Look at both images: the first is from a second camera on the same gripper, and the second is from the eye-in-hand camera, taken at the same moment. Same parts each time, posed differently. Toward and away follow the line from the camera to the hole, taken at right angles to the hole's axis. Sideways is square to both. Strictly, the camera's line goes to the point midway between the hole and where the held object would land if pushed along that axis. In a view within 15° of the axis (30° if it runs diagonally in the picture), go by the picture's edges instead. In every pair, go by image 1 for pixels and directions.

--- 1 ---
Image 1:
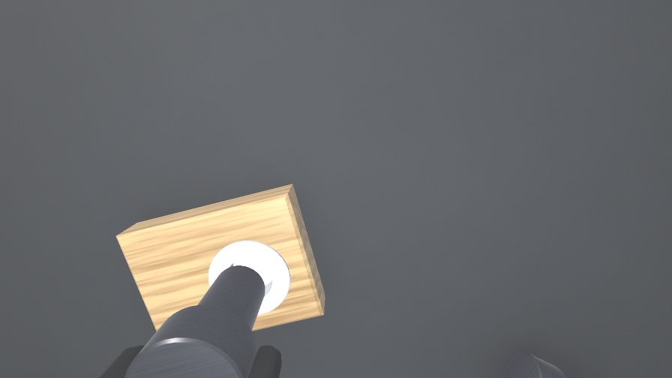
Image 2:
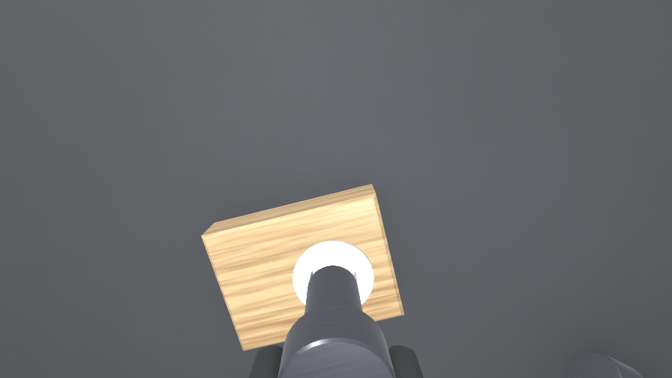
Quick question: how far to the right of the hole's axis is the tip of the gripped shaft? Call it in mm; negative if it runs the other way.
-1.2

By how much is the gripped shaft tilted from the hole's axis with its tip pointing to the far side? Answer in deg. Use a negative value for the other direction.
+4

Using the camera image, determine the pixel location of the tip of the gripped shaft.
x=239, y=289

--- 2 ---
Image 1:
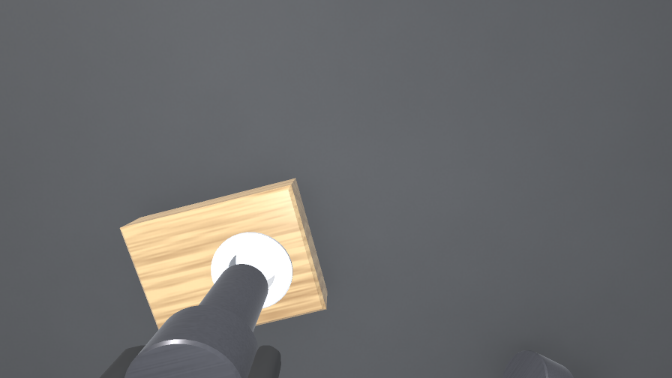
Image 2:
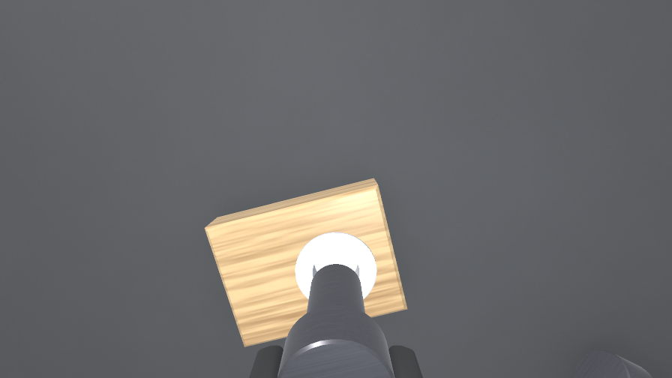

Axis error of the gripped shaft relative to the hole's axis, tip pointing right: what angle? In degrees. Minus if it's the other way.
0

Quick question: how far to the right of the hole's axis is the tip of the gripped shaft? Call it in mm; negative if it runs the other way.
0.0

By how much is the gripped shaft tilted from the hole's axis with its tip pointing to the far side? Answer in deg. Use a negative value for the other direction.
0

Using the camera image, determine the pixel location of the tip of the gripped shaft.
x=243, y=287

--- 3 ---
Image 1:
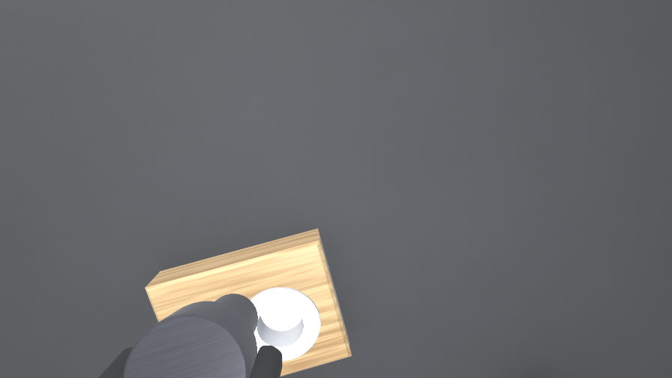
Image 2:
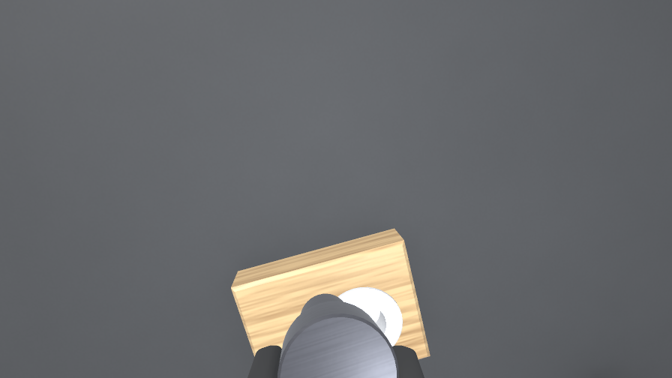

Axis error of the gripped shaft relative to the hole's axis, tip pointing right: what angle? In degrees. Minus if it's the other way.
+4

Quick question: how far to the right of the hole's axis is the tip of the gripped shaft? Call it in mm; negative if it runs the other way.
-14.1

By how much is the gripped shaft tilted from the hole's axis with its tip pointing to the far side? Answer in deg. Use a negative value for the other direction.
+17

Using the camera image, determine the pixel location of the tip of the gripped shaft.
x=232, y=319
